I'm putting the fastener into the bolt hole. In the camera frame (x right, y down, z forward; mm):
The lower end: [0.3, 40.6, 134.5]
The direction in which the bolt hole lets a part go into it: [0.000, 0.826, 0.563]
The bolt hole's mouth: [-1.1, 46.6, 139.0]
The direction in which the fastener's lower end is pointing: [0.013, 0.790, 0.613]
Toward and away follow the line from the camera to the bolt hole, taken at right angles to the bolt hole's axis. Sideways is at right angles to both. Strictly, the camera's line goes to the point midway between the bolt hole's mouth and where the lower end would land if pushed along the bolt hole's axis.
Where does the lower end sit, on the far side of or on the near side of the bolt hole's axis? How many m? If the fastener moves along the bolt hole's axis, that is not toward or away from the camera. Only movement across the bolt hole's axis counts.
0.0004 m to the near side
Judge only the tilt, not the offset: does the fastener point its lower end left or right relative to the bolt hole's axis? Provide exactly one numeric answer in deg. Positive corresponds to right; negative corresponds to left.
1
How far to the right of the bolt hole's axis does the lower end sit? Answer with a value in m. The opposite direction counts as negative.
0.0014
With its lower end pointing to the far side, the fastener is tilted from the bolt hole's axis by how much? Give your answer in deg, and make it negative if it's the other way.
4
